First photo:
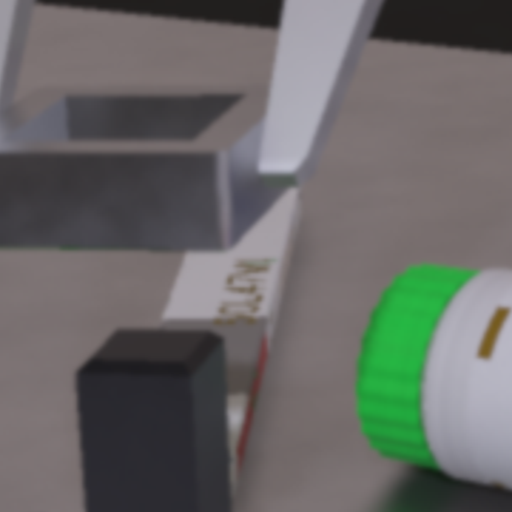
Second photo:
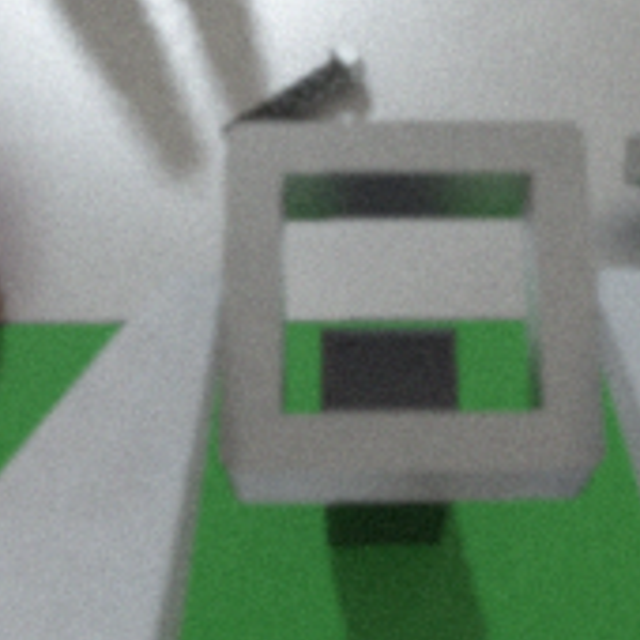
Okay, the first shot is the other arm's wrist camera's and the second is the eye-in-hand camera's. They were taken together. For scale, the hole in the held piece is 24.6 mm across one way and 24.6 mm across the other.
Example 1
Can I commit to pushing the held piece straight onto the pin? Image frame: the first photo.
Yes. It's lined up and straight, so guide it straight on.
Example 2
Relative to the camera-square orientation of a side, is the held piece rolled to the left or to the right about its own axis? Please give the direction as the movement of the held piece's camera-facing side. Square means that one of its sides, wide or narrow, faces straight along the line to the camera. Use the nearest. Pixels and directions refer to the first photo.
left
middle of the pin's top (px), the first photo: (150,344)
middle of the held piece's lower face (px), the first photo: (131,211)
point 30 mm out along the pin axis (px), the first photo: (136,113)
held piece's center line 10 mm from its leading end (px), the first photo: (127,133)
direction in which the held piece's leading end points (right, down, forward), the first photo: [0.08, 0.89, 0.45]
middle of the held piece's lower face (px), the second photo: (405,331)
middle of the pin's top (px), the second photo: (390,389)
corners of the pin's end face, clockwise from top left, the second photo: (332,335), (445,335), (448,443), (333,444)
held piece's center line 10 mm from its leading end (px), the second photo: (409,296)
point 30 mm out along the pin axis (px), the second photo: (396,291)
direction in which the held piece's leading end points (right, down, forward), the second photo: [0.01, 0.33, 0.94]
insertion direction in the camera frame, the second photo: [0.01, 0.33, 0.94]
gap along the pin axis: 18 mm
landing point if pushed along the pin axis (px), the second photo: (401,384)
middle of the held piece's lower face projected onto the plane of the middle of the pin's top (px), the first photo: (139,345)
